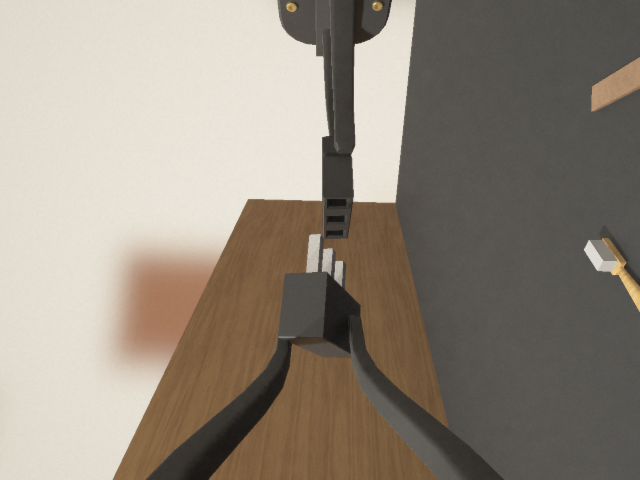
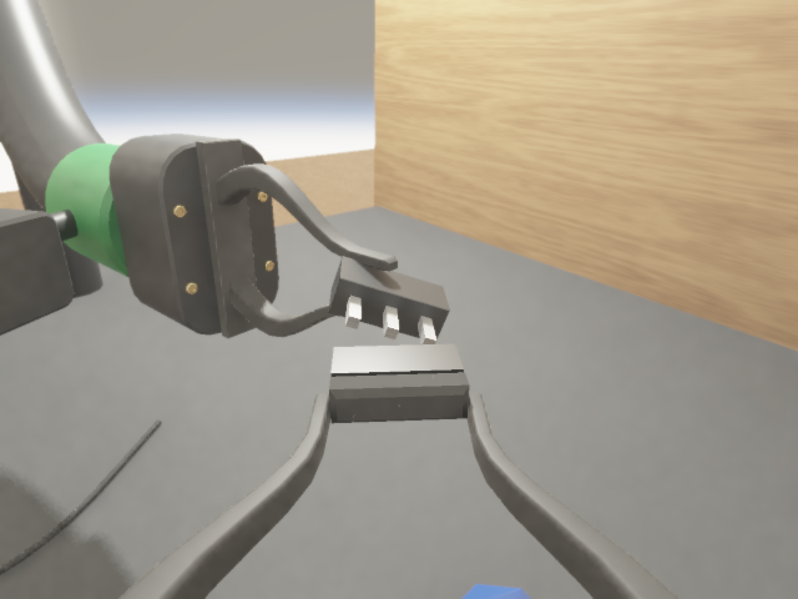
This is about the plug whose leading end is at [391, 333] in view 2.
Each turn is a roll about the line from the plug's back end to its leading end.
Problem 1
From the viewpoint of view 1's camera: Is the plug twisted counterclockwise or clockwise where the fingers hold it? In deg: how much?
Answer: 19° counterclockwise
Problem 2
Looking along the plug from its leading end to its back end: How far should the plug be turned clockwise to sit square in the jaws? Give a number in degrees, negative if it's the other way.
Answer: -19
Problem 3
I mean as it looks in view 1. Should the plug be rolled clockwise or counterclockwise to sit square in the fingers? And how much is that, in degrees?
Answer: 19° clockwise
